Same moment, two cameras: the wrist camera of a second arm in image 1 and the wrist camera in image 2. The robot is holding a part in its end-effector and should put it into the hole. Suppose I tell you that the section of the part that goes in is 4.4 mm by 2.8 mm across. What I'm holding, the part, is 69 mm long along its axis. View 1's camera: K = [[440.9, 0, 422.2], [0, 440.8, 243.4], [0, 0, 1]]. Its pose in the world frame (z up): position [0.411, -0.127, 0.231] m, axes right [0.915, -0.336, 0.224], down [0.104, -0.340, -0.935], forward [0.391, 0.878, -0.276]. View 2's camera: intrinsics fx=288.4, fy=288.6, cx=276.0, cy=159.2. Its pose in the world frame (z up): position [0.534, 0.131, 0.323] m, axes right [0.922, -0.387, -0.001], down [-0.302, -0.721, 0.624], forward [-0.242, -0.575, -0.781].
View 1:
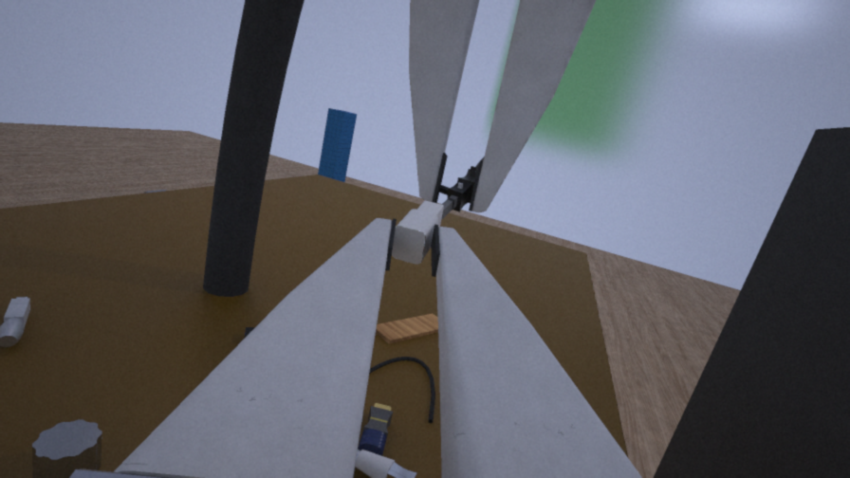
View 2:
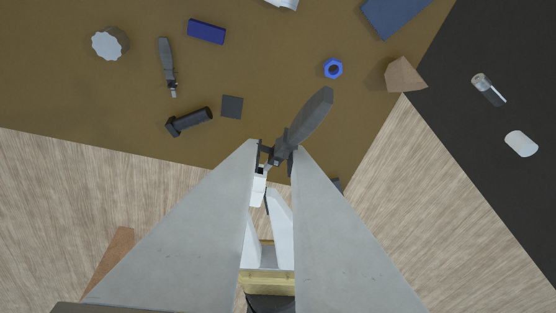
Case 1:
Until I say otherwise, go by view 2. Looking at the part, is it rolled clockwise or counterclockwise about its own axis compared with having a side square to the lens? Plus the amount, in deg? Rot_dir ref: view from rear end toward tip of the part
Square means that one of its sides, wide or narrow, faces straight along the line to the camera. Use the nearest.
Hard to tell from this view: somewhere between 22° counterclockwise and 62° counterclockwise. A closer look or another angle would help.
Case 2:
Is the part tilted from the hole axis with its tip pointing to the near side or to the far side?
far side
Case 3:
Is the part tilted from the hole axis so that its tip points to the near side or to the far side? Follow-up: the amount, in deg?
far side, 9°
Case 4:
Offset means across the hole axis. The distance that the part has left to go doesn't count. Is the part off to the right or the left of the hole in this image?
The right
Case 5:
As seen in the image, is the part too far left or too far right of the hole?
Too far right
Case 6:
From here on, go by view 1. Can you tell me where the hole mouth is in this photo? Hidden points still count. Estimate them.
x=432, y=213
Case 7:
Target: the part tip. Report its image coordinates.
x=439, y=213
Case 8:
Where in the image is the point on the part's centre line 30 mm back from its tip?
x=470, y=185
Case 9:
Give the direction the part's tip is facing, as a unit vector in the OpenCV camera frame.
[-0.50, 0.48, -0.72]
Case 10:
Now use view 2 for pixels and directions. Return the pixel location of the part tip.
x=265, y=167
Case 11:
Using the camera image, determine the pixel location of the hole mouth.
x=260, y=170
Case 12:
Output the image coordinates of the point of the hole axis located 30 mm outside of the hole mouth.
x=269, y=135
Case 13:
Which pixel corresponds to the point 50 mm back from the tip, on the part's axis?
x=305, y=121
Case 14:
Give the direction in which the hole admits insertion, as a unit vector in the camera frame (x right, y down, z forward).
[-0.20, 0.62, 0.76]
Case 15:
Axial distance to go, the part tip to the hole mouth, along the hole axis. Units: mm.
3.1 mm
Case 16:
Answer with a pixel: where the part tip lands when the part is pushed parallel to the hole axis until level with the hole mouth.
x=264, y=170
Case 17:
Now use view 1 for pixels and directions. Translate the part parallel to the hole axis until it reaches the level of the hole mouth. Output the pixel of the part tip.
x=437, y=216
